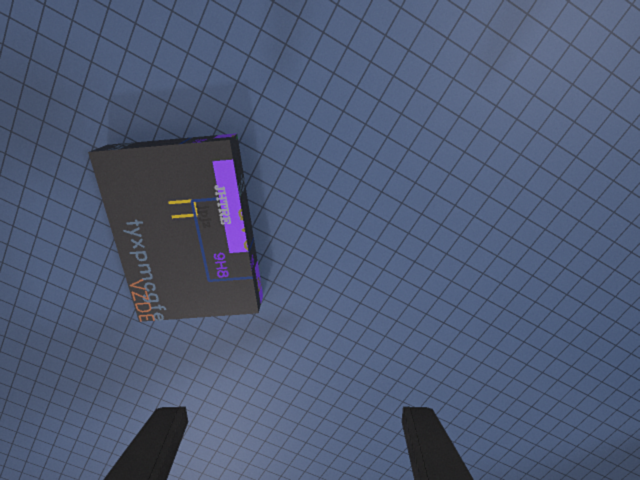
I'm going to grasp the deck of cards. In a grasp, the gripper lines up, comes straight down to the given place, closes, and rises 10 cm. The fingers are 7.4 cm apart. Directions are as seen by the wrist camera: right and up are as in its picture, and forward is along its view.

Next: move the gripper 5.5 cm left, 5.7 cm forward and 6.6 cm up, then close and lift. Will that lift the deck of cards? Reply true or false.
true

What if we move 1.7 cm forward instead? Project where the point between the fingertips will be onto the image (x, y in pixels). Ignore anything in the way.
(297, 395)

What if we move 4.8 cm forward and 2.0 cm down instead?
(300, 414)

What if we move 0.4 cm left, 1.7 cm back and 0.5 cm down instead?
(277, 452)
